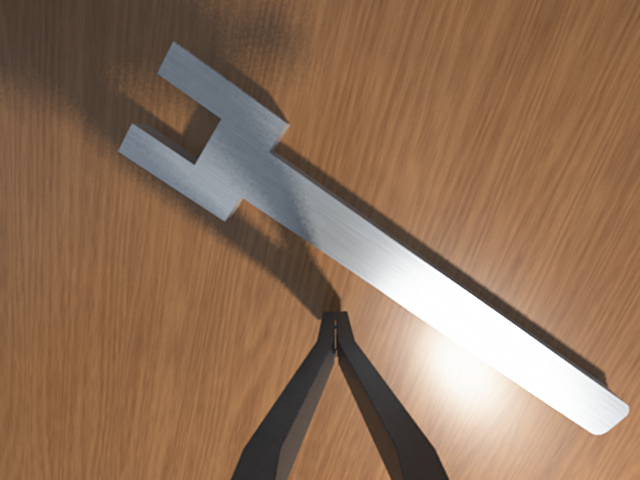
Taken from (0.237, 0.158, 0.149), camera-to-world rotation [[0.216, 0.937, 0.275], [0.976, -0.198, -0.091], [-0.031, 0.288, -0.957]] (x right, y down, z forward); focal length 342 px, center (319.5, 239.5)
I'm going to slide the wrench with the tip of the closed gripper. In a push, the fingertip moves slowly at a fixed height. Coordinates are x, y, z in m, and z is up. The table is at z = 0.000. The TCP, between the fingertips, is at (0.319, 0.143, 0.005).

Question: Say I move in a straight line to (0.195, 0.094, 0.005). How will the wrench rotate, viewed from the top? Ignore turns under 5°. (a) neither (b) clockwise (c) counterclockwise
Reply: b
